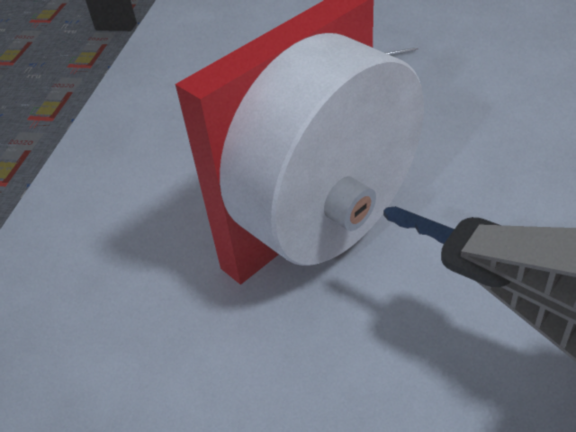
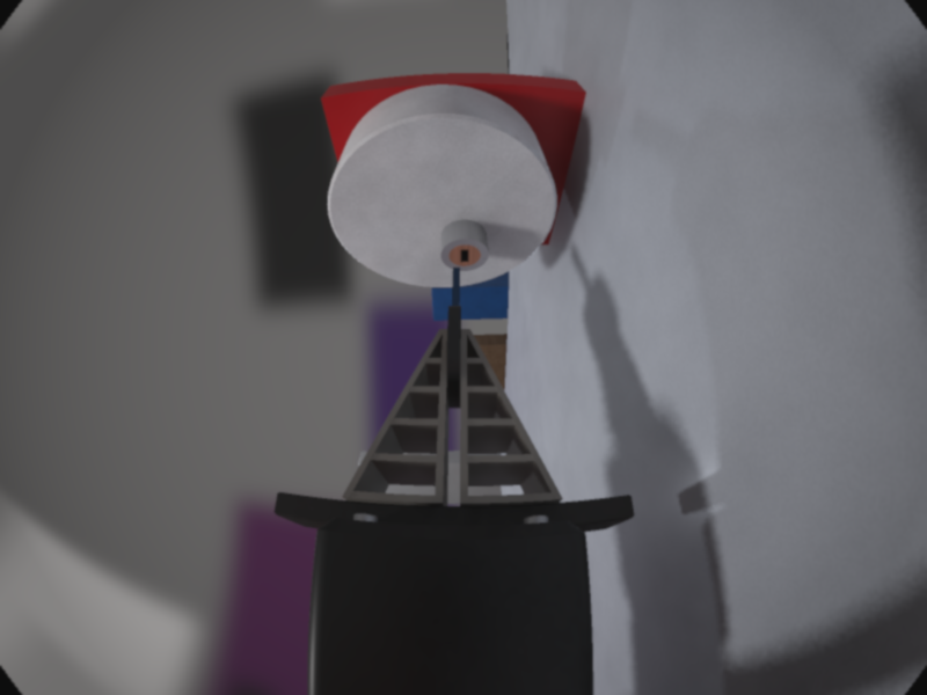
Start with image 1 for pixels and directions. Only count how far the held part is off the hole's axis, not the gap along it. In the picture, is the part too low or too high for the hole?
It's too high in the picture.
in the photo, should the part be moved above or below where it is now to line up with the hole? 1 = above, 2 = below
2
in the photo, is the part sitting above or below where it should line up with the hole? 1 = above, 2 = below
1
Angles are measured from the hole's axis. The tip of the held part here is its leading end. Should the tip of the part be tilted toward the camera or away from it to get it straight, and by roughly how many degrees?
Away from the camera, 4°
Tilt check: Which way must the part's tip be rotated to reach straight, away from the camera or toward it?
The tip must be rotated 4° away from the camera.
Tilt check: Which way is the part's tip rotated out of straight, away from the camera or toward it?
The tip is rotated 4° toward the camera.
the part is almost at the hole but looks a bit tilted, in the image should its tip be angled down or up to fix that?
its tip should be angled up.
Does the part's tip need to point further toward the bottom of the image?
No
